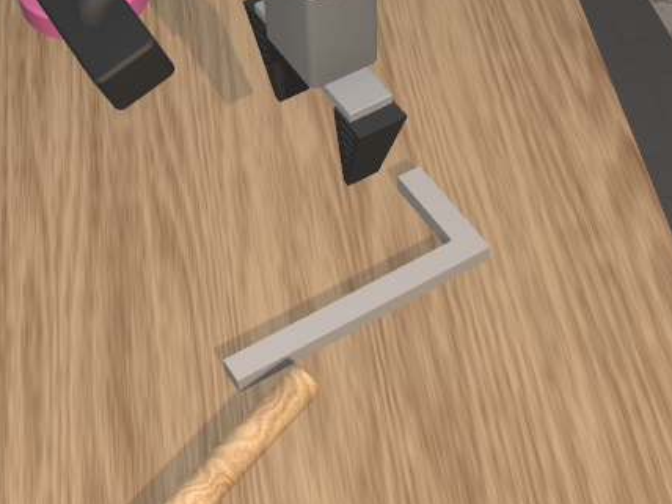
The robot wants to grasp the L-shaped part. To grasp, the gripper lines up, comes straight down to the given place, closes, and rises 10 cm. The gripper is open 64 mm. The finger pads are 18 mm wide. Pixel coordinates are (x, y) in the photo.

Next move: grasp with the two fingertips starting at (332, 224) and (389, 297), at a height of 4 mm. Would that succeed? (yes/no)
no
